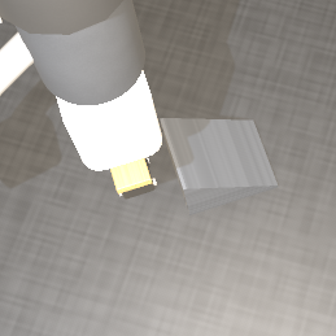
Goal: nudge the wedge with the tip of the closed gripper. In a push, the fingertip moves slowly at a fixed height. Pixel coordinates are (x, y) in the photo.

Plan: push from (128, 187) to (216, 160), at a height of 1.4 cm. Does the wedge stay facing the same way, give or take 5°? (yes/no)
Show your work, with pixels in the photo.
In the photo, it goes mostly right.
The center of mass is at (208, 162).
The push's line passes through the center of mass.
Pushing right, through the center of mass, slides it with almost no turn.
Answer: yes
